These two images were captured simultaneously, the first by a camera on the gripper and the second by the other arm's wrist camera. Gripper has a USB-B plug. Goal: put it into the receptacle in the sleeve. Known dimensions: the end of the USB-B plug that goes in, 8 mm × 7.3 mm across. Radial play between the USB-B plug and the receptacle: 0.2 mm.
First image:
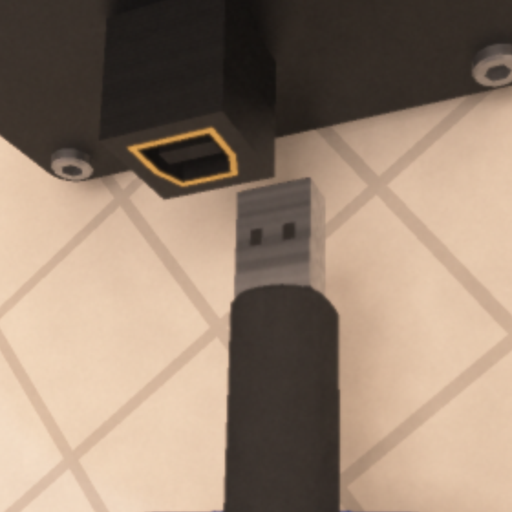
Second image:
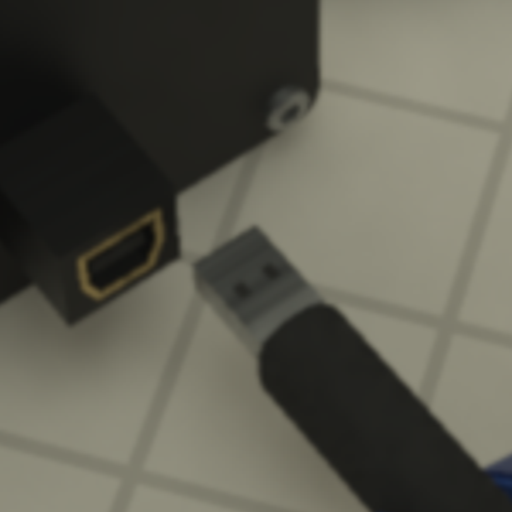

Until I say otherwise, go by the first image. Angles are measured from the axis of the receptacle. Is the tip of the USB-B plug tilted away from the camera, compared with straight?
Yes

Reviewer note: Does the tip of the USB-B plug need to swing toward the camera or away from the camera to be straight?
The tip needs to swing 2° toward the camera.

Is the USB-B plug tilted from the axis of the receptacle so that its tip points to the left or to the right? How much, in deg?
Right, 1°
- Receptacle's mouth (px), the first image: (190, 159)
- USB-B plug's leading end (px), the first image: (286, 200)
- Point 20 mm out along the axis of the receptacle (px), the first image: (184, 340)
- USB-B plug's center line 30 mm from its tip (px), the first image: (282, 483)
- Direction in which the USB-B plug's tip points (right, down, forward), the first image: [0.02, -0.96, 0.27]
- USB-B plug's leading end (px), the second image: (224, 263)
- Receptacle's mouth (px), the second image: (122, 258)
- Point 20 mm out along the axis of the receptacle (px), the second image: (240, 400)
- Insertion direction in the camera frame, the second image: [-0.60, -0.65, 0.46]
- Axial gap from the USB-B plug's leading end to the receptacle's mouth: 4.4 mm
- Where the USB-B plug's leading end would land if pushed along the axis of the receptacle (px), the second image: (199, 233)
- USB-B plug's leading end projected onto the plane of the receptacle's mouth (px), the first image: (287, 162)
